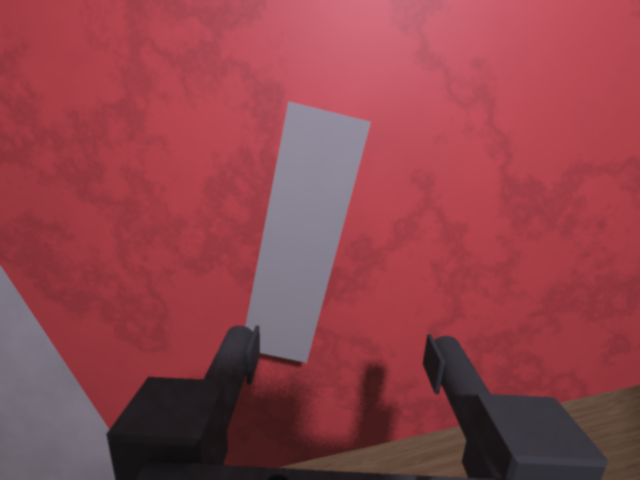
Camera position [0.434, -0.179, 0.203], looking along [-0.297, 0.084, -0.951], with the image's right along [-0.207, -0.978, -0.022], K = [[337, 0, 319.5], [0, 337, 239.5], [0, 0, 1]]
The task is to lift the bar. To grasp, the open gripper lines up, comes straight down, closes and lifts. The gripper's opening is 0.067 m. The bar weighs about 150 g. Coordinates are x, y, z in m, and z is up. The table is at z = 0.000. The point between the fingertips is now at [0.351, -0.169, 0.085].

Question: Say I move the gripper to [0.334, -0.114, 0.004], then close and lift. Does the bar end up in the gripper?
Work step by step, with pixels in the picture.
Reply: Open fingertips: [210, 304] and [311, 309]
Their height above the table: 0.004 m
Way in: a finger hits the bar at [311, 318].
Answer: No.

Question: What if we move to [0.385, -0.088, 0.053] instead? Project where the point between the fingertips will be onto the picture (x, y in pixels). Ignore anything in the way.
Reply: [164, 274]

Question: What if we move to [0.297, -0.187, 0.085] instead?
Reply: [404, 439]

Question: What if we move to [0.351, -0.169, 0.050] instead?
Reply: [339, 302]
